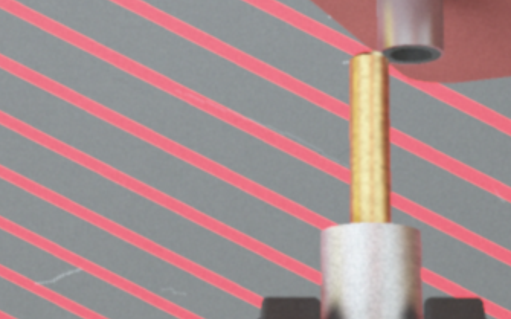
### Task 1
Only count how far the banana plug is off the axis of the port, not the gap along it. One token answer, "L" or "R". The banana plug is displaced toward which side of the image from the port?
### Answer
L
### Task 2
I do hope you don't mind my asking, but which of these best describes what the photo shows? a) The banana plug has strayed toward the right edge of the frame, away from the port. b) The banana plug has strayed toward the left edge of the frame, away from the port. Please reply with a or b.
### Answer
b
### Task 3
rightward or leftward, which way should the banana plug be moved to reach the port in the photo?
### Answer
rightward
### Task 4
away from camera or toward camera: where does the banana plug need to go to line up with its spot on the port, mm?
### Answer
away from camera, 4.1 mm
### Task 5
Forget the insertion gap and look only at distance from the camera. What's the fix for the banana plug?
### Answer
Move it away from the camera.
